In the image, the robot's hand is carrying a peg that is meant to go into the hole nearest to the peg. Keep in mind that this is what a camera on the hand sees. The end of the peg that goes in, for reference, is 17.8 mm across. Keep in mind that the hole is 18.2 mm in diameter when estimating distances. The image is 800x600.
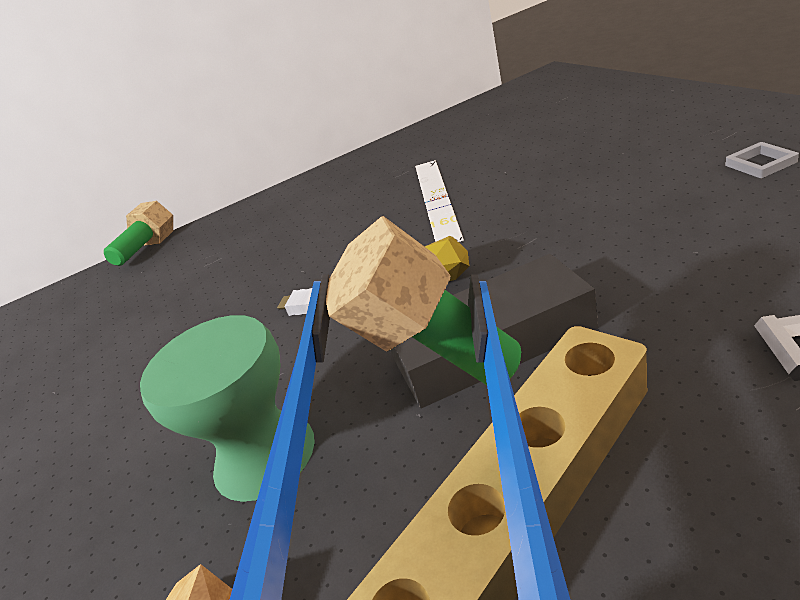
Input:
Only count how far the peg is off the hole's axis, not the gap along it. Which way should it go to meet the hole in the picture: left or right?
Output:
Right

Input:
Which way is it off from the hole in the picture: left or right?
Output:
Left

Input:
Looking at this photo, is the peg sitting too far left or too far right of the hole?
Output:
It's sitting too far left.

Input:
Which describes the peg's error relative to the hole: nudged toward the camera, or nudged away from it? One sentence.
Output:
It's nudged away from the camera.

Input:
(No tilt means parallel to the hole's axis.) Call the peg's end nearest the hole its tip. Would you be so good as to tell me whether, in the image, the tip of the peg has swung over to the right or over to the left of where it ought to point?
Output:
It has swung 34° over to the right.

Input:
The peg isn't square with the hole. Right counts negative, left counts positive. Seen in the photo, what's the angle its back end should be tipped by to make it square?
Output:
-34°

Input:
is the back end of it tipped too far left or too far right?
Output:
left

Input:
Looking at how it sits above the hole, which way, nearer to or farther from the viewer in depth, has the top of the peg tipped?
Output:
Toward the viewer
